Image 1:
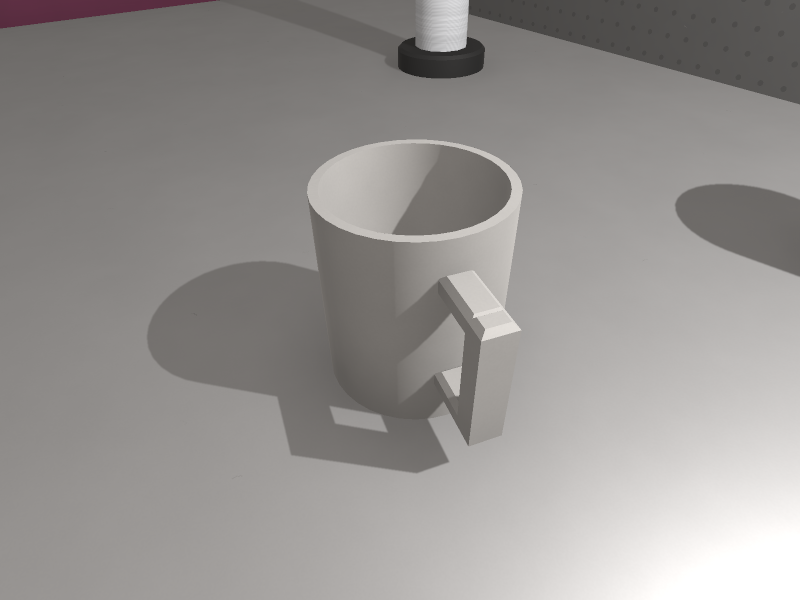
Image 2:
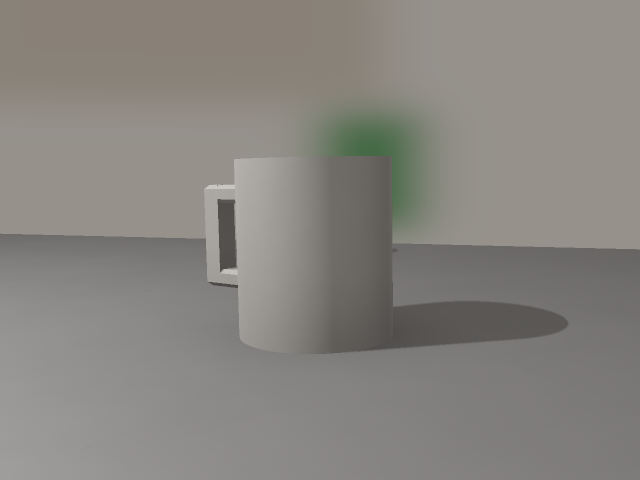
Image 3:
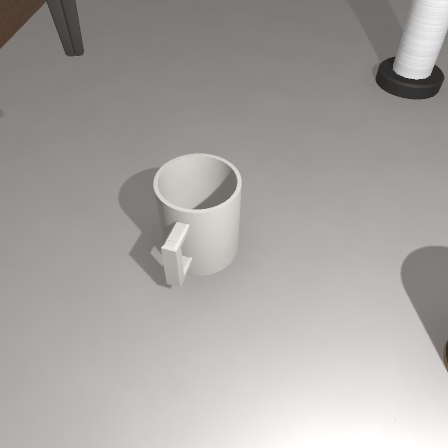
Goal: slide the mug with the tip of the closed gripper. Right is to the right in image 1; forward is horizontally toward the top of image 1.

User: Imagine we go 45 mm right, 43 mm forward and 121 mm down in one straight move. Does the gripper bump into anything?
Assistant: No
